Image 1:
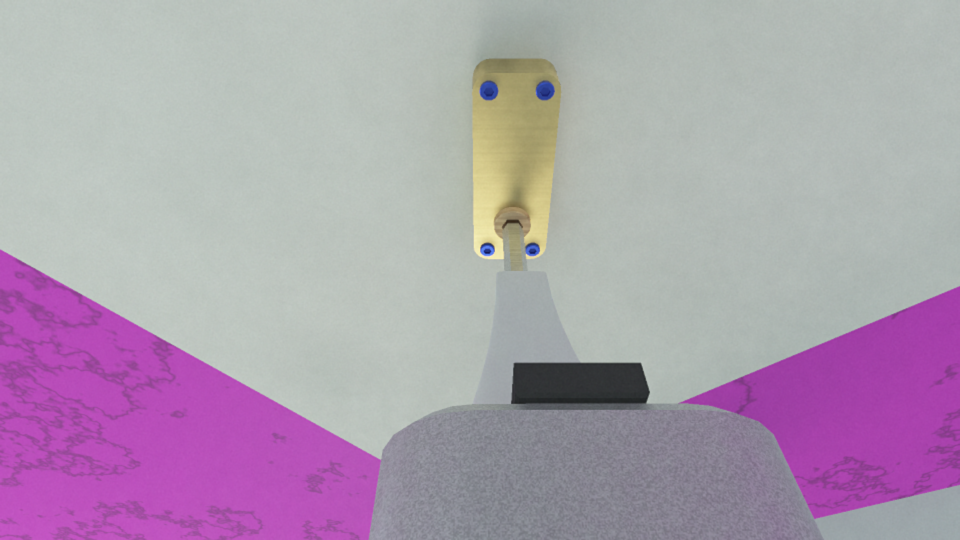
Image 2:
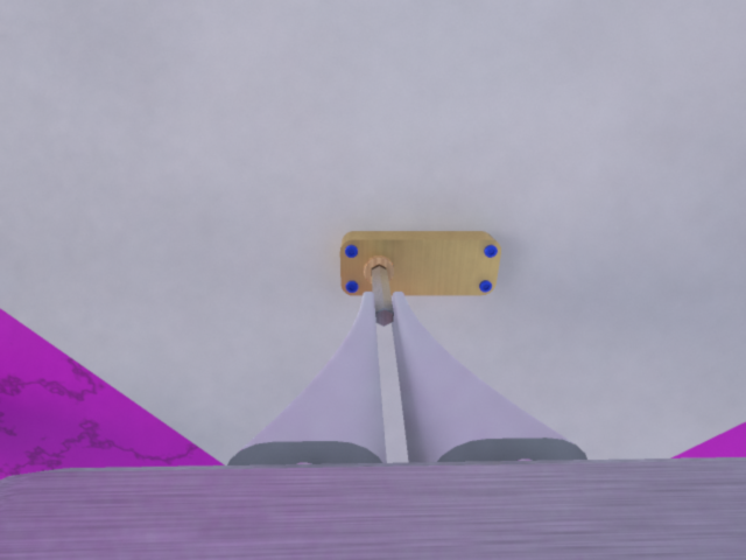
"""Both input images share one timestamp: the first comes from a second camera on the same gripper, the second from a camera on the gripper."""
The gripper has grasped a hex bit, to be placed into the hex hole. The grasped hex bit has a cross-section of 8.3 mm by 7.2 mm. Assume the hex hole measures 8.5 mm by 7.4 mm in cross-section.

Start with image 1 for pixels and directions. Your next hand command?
It's lined up and straight, so push it straight in.
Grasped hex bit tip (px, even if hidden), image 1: (512, 230)
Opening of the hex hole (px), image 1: (512, 227)
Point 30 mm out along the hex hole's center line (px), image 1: (516, 277)
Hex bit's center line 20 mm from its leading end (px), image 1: (515, 262)
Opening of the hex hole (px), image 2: (379, 272)
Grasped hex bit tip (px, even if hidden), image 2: (379, 273)
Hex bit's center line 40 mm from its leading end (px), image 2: (383, 316)
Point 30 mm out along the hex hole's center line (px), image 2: (382, 301)
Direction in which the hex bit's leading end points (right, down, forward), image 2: [-0.03, -0.41, 0.91]
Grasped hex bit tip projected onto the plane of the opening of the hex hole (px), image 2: (379, 272)
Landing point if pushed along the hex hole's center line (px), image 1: (512, 227)
